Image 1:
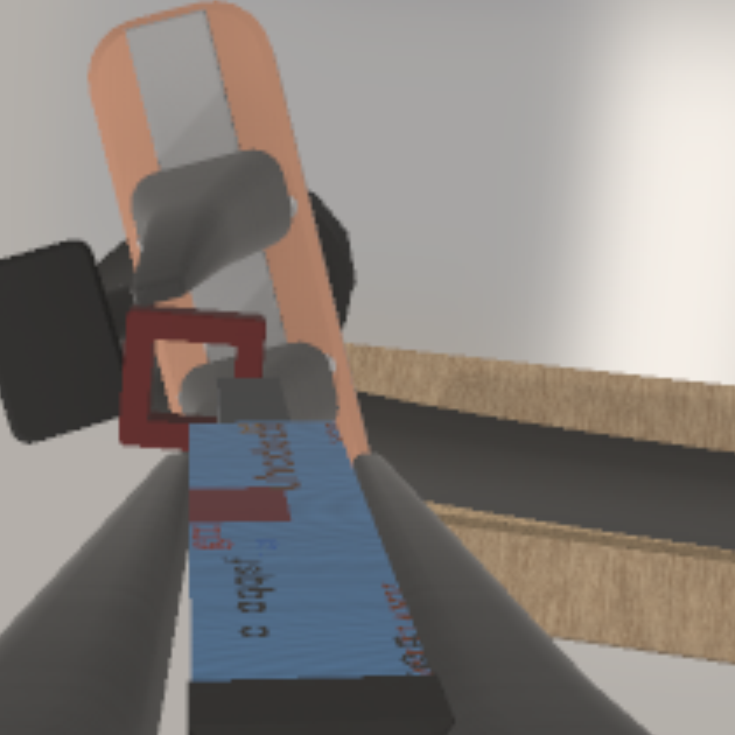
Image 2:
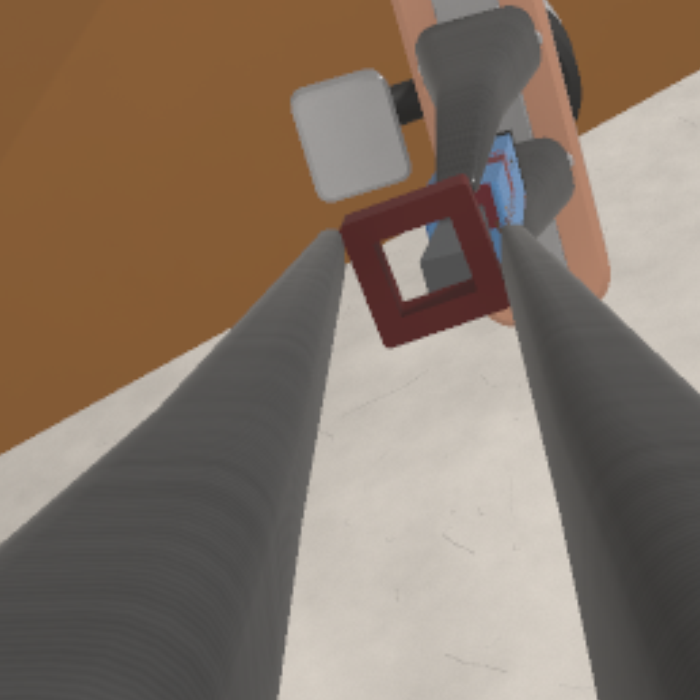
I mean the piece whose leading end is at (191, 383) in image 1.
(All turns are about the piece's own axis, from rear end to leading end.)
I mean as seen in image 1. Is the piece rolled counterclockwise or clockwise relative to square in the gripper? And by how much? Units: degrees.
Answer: Clockwise, 19 degrees

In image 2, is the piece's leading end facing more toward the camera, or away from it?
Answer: Away

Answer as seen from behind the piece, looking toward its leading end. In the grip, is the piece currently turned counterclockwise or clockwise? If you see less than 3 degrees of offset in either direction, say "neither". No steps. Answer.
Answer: Counterclockwise

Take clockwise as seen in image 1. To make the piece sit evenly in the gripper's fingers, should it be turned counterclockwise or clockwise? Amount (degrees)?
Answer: Counterclockwise, 19 degrees

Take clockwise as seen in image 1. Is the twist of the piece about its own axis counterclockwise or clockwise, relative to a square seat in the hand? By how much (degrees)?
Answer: Clockwise, 19 degrees
